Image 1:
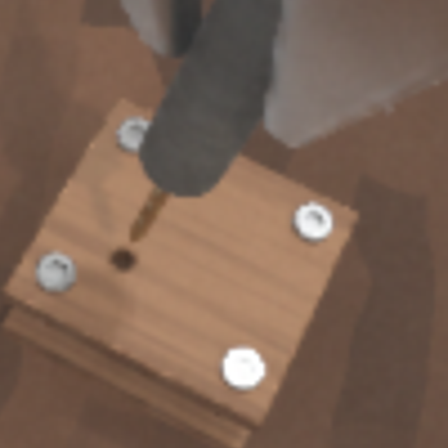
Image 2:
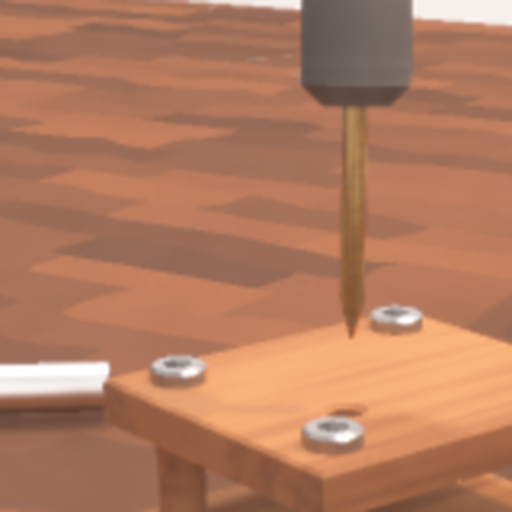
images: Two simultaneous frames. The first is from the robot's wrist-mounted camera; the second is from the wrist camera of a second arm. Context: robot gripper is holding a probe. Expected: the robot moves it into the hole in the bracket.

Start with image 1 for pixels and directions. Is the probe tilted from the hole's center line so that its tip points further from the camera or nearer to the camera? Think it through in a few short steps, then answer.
Tip at (131, 242)
50 mm back along its center line: (255, 33)
If it were straight, that would be at (183, 43)
The difference has a component of 30.1 px further from the camera
At about 8.49 px/mm, that's 30.1 / 8.49 = 3.5 mm
Its tail end leans asin(3.5 / 50) = 4° that way, so its tip points nearer to the camera
Answer: Nearer
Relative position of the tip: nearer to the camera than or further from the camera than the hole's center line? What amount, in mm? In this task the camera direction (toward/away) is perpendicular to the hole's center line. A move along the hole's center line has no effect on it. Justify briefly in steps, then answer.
Image 1: tip at (131, 242), hole at (122, 257)
Image 2: tip at (351, 339), hole at (345, 409)
Let g be the gap along the axis, d the offset away from image 1's camera, and s the offset to the right in image 1
s ≈ 0.6 mm
In image 1 it looks 2.4 mm out along the axis: 0.39 g + 0.92 d = 2.4
In image 2 it looks 6.7 mm out along the axis: 0.95 g + 0.2 d + 0.25 s = 6.7
Solving: g = 7.0 mm, d = -0.3 mm
Answer: 0.3 mm nearer
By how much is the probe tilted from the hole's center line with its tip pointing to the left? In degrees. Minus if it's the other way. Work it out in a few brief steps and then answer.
Tip at (131, 242)
50 mm back along its center line: (255, 33)
If it were straight, that would be at (183, 43)
The difference has a component of 68.6 px to the right
At about 10.2 px/mm, that's 68.6 / 10.2 = 6.7 mm
Its tail end leans asin(6.7 / 50) = 8° that way, so its tip points to the left
Answer: 8
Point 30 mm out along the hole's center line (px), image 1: (146, 162)
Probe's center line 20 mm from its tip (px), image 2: (354, 128)
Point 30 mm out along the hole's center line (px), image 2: (342, 100)
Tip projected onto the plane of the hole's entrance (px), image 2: (352, 408)
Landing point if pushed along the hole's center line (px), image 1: (126, 261)
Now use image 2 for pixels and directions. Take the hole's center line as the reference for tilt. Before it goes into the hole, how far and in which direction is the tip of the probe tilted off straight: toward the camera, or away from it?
9° toward the camera
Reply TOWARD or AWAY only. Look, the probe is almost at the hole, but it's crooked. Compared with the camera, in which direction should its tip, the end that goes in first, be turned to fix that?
AWAY
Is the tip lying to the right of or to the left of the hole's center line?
Right
